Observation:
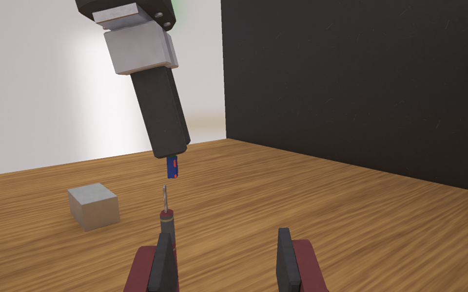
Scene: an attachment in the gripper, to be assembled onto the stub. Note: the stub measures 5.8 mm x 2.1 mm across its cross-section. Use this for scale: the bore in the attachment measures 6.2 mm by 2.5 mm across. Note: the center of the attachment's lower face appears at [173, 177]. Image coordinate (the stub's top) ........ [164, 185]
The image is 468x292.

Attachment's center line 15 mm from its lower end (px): [171, 157]
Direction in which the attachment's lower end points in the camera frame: [0.04, 1.00, 0.09]
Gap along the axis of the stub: 4.9 mm
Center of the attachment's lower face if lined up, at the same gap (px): [163, 179]
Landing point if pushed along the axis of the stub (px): [173, 183]
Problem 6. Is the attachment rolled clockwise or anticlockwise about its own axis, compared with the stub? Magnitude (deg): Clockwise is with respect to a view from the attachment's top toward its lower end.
Hard to tell from this view: somewhere between 10.0° clockwise and 23.0° anticlockwise. A closer look or another angle would help.
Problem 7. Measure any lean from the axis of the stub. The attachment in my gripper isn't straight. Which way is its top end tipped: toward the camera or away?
Away from the camera.
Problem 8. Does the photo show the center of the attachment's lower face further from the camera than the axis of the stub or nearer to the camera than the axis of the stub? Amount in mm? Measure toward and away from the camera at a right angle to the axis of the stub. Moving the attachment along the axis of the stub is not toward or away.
Hard to tell from this view: somewhere between 3.0 mm nearer and 7.0 mm further. A closer look or another angle would help.
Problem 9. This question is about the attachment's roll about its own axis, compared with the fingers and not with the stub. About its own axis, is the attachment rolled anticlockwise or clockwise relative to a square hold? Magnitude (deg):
Unclear from this view: somewhere between 12.0° clockwise and 22.0° anticlockwise. A closer look or another angle would help.
